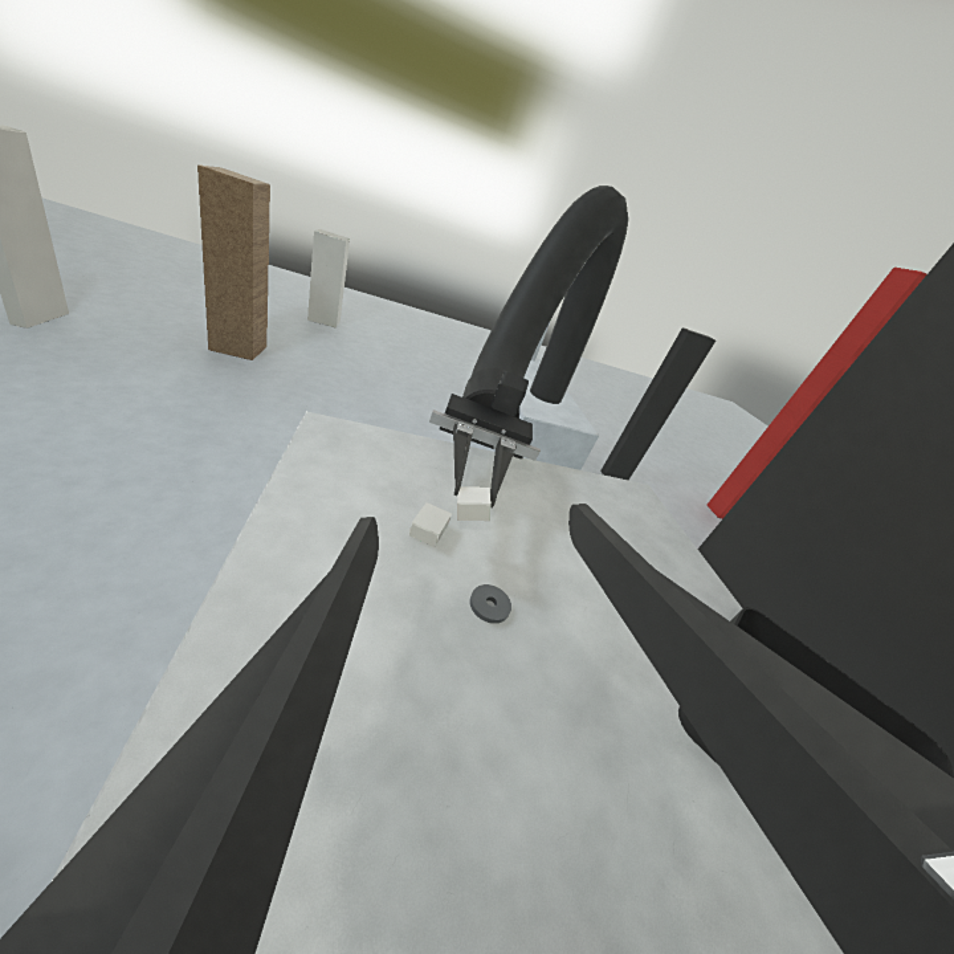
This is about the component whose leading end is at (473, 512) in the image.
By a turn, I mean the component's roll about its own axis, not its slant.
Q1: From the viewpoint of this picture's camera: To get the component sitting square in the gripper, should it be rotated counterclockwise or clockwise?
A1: Clockwise
